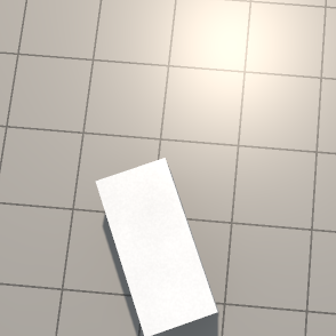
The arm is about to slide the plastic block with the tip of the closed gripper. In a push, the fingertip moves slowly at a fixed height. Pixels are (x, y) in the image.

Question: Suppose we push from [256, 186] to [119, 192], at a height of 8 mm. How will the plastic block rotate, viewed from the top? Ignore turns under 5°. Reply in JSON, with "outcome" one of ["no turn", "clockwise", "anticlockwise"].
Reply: {"outcome": "anticlockwise"}
